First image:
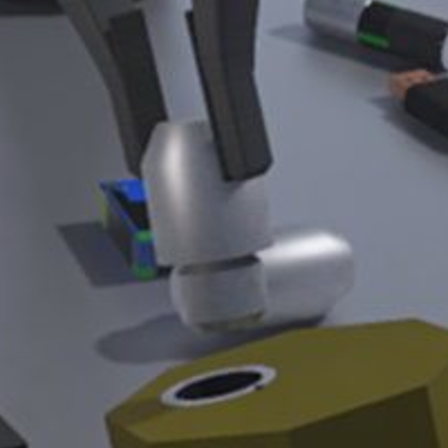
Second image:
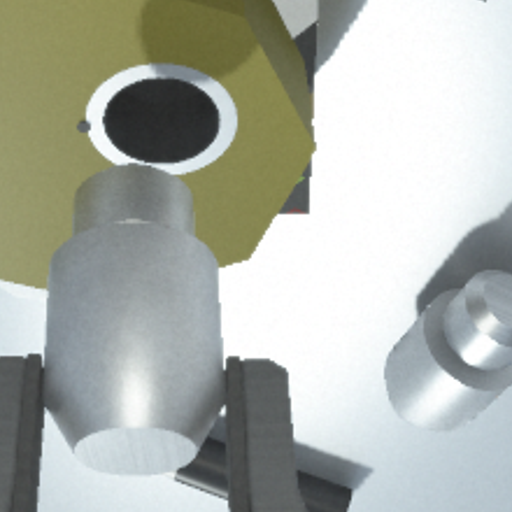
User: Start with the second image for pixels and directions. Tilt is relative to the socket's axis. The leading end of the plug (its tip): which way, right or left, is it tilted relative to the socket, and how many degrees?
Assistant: Left, 2°

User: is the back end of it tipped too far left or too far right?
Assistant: right

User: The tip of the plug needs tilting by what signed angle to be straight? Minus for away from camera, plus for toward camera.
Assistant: -5°

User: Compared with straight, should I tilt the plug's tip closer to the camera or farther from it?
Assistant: Farther from the camera.

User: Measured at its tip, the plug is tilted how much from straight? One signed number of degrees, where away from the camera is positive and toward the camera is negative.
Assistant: -5°

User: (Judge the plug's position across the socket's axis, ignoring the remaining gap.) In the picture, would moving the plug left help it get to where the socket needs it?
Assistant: No

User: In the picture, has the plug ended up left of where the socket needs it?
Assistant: Yes

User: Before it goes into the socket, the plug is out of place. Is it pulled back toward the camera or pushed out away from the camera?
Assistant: Pushed out

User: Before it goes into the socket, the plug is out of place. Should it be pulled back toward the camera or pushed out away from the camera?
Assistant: Pulled back

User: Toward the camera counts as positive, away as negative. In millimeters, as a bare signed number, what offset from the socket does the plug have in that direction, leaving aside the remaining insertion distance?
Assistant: -2.5
